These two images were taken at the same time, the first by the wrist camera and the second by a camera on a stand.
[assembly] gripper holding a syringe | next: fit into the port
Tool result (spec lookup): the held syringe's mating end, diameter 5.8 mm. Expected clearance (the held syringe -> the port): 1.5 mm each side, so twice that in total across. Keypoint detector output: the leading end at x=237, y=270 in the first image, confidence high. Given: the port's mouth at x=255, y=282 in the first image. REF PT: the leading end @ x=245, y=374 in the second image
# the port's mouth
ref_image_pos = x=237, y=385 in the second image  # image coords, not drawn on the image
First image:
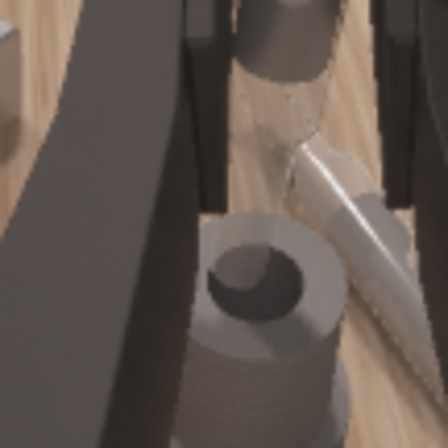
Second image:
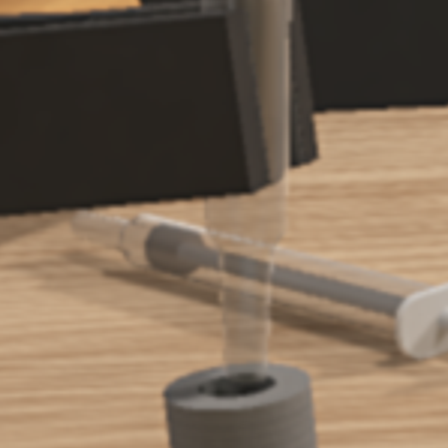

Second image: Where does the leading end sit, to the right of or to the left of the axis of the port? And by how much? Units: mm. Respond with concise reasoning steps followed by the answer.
Leading end at x=245, y=374, port at x=237, y=385
Gap along the axis ≈ 0.8 mm
Pushed straight in, it lands at x=246, y=380
Its miss has a component of 9.6 px to the right
Scale that way ≈ 8.98 px/mm
Offset = 9.6 / 8.98 = 1.1 mm
=> Right, 1.1 mm
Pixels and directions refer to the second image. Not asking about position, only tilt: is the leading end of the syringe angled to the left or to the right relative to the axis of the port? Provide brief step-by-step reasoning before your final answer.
Leading end at x=245, y=374
10 mm back along its center line: x=245, y=293
If it were straight, that would be at x=236, y=290
The difference has a component of 8.8 px to the right
At about 9.07 px/mm, that's 8.8 / 9.07 = 1.0 mm
Its back end leans asin(1.0 / 10) = 6° that way, so its leading end points to the left
=> Left
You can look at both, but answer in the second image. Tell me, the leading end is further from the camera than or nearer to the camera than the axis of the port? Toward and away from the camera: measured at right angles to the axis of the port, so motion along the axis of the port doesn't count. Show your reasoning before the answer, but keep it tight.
The second image: leading end at x=245, y=374, port at x=237, y=385
The first image: leading end at x=237, y=270, port at x=255, y=282
Let g be the gap along the axis, d the offset away from the second image's camera, and s the offset to the right in the second image
s ≈ 1.1 mm
In the second image it looks 1.2 mm out along the axis: 0.95 g + 0.31 d = 1.2
In the first image it looks -1.7 mm across the axis (right is positive): -0.93 d - 0.38 s = -1.7
Solving: g = 0.8 mm, d = 1.4 mm
=> Further
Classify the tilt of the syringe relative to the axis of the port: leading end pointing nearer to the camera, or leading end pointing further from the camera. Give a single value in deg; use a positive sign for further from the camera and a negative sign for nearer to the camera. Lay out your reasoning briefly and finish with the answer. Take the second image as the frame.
Leading end at x=245, y=374
10 mm back along its center line: x=245, y=293
If it were straight, that would be at x=236, y=290
The difference has a component of 2.9 px nearer to the camera
At about 2.45 px/mm, that's 2.9 / 2.45 = 1.2 mm
Its back end leans asin(1.2 / 10) = 7° that way, so its leading end points further from the camera
=> 7
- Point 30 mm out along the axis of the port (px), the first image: x=281, y=35
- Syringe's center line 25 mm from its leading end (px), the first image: x=281, y=44
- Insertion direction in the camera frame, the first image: [-0.09, 0.81, 0.57]
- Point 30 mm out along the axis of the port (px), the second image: x=208, y=128
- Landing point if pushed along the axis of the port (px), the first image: x=237, y=276
